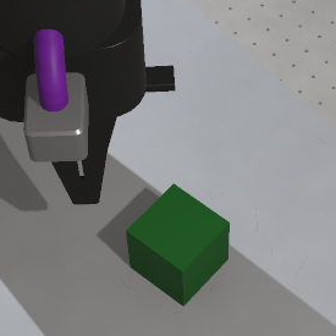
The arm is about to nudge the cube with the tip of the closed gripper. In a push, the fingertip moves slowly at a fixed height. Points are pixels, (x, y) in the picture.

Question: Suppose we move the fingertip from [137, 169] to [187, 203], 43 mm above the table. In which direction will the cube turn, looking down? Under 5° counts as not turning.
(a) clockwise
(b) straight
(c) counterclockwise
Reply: a
